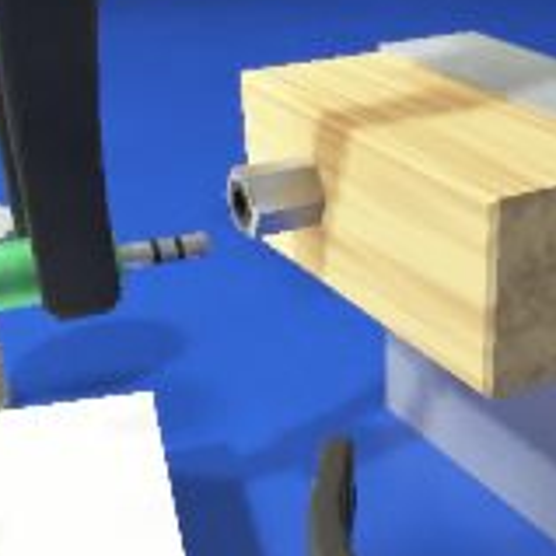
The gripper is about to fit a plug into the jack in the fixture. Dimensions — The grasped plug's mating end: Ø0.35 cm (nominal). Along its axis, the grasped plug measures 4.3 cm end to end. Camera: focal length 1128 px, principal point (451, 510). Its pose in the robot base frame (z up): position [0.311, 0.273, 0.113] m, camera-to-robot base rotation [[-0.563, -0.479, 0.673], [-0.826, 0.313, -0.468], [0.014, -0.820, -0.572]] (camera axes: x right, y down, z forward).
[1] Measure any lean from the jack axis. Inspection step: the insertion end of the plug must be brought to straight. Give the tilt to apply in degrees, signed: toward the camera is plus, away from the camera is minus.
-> -5°

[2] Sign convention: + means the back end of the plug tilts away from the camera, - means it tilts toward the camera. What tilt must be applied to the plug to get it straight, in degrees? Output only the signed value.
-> -5

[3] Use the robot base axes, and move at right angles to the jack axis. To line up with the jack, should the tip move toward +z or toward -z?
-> +z
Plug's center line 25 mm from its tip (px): (36, 270)

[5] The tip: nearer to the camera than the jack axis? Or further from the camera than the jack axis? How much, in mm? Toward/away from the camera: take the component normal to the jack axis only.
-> Further, 8.5 mm

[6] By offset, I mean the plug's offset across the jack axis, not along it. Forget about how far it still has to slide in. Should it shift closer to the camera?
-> Yes
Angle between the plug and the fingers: 90°
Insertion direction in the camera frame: [0.83, -0.31, 0.47]
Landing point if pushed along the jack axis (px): (227, 239)

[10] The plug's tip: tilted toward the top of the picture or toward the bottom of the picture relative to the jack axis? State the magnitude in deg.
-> Down, 3°

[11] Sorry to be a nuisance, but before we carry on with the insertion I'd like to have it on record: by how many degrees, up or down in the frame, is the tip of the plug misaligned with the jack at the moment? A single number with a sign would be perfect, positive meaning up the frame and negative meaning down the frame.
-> -3°

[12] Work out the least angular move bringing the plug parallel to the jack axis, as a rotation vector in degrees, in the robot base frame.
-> [-1, 0, 5]
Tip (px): (208, 243)
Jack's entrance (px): (240, 203)
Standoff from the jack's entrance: 3.1 mm
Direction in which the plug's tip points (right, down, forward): [0.88, -0.25, 0.41]
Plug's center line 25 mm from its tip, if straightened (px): (41, 280)

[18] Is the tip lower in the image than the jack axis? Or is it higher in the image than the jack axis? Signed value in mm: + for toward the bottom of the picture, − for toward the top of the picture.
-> 4.5
